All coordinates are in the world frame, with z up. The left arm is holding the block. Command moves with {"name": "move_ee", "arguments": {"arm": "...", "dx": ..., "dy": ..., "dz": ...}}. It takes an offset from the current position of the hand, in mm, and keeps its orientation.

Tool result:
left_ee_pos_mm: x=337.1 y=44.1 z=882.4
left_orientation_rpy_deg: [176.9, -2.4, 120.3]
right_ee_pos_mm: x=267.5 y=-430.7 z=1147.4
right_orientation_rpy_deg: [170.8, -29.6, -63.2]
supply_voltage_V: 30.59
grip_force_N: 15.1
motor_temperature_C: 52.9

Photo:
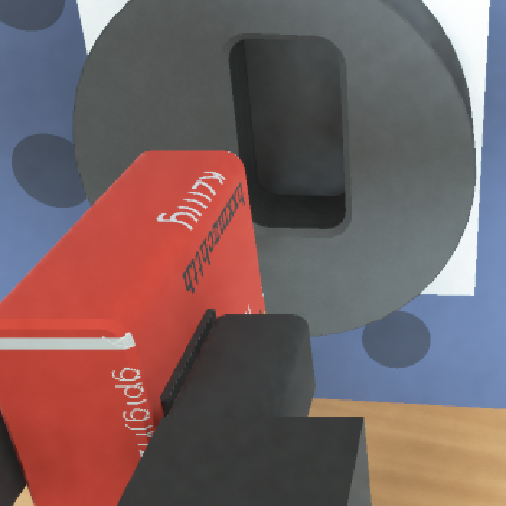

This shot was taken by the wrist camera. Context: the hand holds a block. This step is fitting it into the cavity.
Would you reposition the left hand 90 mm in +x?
{"name": "move_ee", "arguments": {"arm": "left", "dx": 90.0, "dy": 0.0, "dz": 0.0}}
